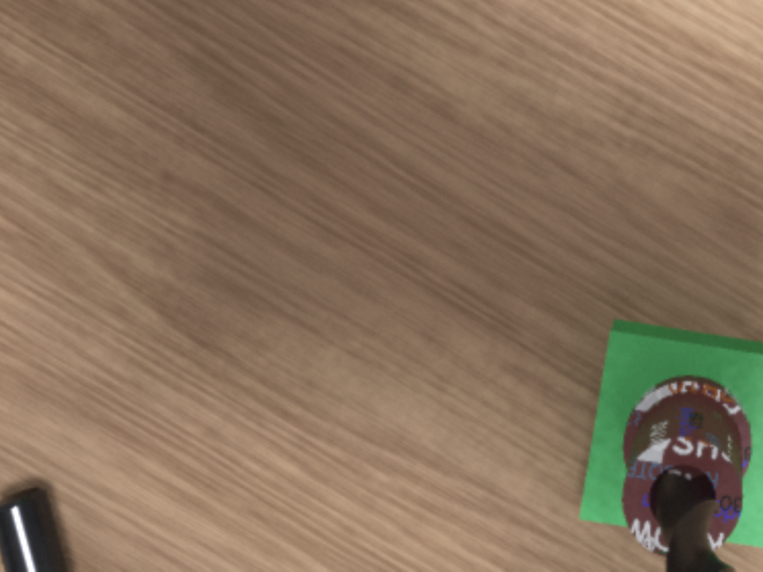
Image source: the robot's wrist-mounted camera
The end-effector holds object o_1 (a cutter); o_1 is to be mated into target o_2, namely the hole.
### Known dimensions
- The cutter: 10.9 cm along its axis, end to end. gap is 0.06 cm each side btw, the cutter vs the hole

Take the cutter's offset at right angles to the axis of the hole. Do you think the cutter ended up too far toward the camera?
Yes
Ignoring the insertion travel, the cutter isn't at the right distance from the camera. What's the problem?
It's too close to the camera.
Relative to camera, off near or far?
Near
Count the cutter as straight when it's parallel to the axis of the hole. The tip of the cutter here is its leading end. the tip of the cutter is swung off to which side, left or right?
left
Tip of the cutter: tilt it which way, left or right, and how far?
6° to the right
